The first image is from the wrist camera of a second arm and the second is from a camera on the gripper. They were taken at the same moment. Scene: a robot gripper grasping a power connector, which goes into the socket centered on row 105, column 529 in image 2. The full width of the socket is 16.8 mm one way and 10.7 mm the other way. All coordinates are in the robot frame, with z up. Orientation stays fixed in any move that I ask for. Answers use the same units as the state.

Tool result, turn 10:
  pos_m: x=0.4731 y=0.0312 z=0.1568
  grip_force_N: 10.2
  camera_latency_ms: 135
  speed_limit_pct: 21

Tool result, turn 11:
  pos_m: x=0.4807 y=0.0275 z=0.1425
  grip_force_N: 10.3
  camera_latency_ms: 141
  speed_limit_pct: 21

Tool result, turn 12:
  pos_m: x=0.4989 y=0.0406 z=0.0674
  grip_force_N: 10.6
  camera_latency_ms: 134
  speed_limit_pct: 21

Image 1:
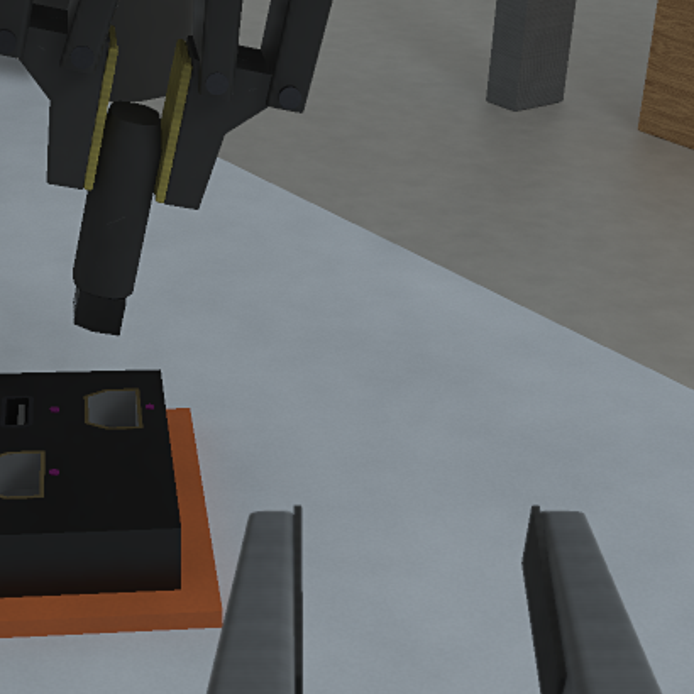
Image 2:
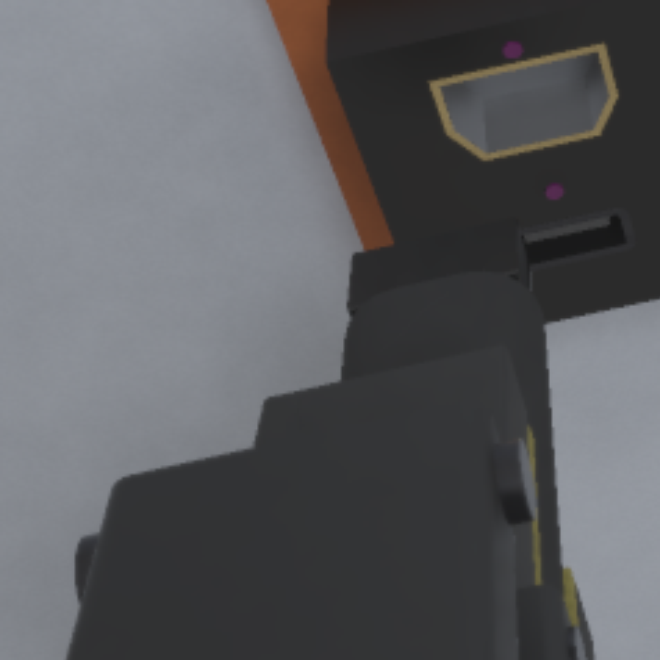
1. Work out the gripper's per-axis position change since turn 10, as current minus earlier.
x=0.0258 y=0.0094 z=-0.0894
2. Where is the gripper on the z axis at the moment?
0.0674 m
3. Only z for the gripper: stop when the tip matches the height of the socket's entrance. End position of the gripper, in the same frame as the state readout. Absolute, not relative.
x=0.4989 y=0.0406 z=0.0498
